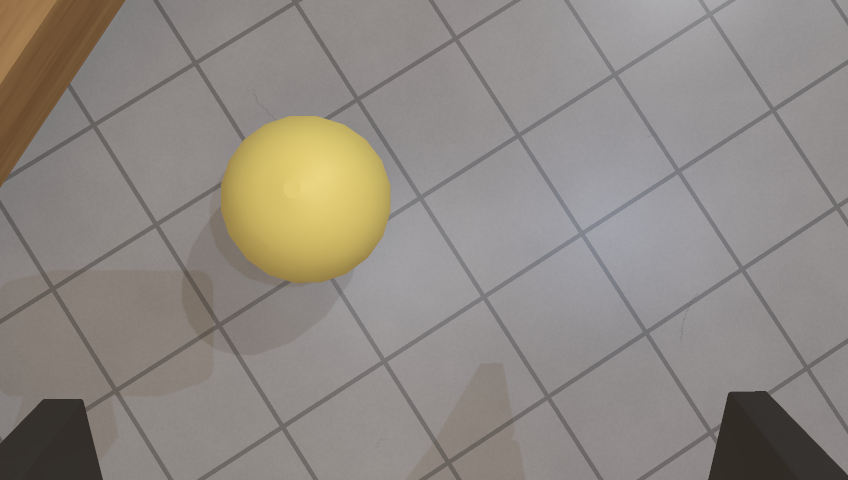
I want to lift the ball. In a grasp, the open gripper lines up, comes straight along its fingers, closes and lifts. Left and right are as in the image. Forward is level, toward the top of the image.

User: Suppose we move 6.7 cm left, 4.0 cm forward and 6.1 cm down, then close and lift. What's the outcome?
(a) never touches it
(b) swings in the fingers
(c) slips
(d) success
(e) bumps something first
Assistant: e
